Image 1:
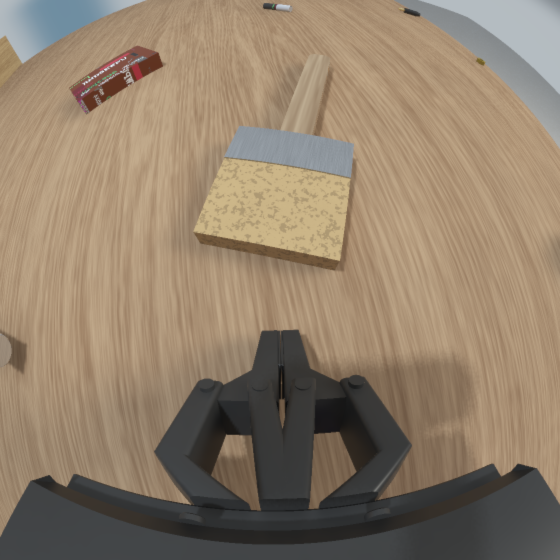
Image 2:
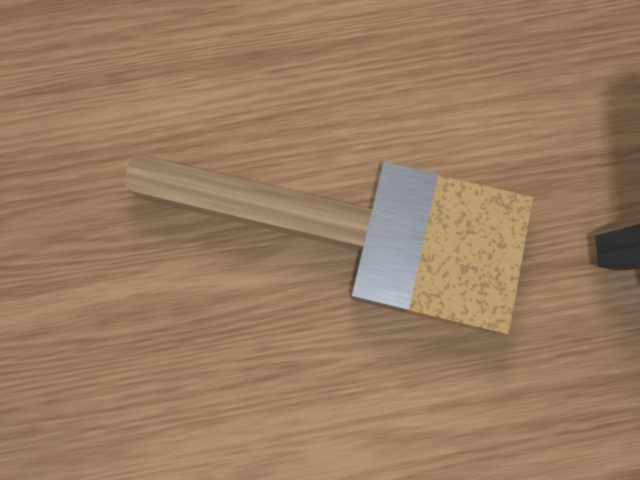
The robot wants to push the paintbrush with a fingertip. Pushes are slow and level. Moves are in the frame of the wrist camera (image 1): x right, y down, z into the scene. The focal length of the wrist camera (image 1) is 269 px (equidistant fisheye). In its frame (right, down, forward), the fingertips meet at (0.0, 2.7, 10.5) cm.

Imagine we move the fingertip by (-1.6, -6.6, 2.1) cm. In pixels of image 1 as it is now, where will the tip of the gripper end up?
(248, 200)

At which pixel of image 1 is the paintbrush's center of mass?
(294, 144)

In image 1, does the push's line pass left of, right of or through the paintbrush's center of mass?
Left of it

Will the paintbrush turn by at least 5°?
Yes
